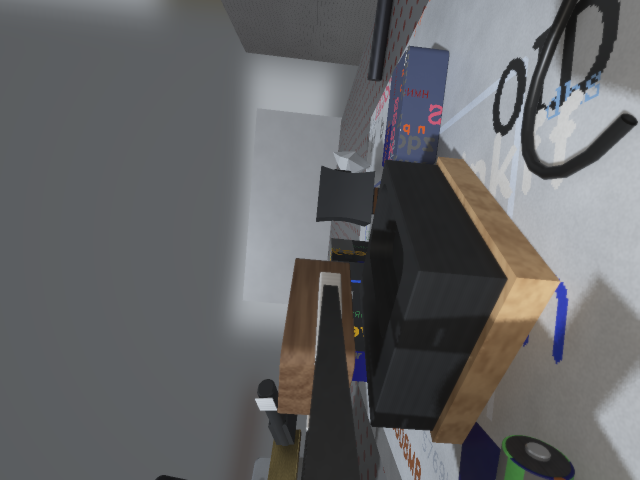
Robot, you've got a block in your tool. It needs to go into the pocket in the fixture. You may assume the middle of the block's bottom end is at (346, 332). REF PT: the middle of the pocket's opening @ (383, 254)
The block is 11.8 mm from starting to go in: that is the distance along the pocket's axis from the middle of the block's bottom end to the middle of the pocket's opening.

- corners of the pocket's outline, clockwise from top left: (383, 177), (406, 260), (382, 347), (369, 250)
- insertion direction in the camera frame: [0.99, 0.09, 0.05]
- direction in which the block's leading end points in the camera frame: [0.99, 0.09, 0.05]
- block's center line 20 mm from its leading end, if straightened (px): (291, 328)
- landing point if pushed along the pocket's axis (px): (378, 335)
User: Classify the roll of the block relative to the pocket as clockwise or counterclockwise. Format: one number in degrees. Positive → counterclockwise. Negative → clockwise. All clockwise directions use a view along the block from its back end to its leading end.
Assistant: 1
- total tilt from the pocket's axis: 0°
